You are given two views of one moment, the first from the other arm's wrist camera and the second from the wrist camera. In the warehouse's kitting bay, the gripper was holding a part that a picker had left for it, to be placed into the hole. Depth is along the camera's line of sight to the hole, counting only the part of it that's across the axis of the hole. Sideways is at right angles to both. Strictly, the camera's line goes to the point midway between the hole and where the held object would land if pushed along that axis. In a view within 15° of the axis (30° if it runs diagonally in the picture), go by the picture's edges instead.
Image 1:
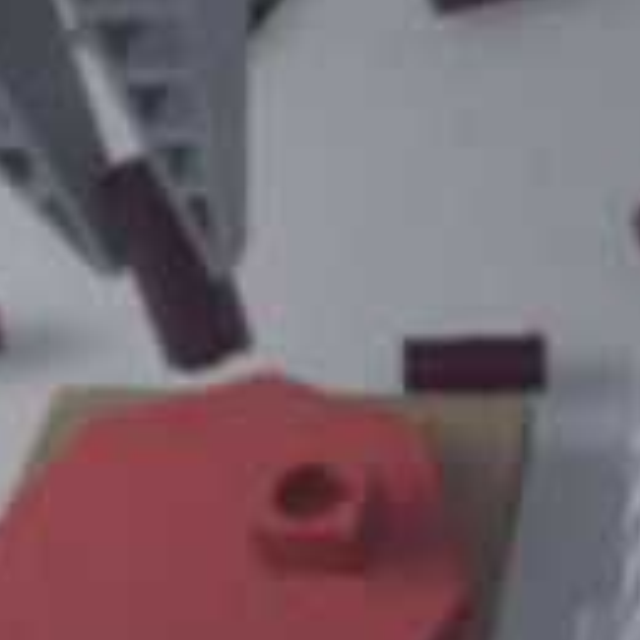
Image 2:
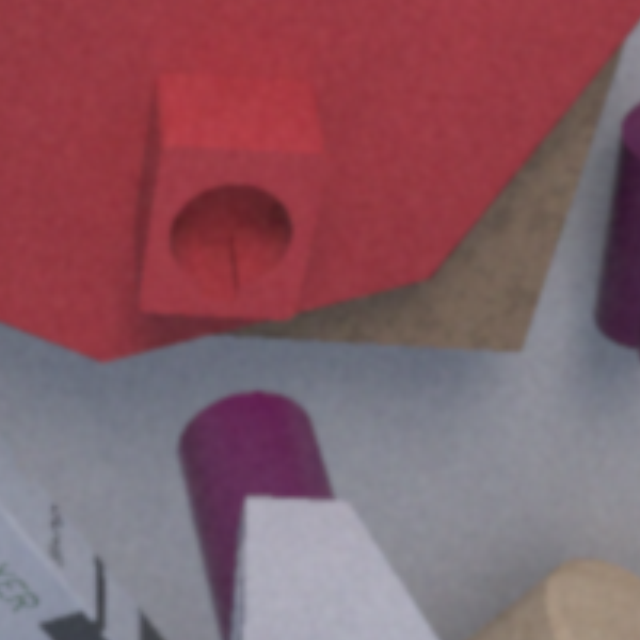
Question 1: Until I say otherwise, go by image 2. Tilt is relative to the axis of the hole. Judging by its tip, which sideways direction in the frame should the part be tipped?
Right
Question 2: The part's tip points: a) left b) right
a
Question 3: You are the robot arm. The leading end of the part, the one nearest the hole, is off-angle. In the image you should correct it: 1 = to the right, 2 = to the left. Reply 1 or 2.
1
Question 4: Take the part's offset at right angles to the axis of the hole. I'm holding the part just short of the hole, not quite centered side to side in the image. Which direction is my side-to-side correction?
Rightward.
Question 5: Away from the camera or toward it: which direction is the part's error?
Toward the camera.
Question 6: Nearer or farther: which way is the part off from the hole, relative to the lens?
Nearer
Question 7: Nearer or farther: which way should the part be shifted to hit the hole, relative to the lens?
Farther
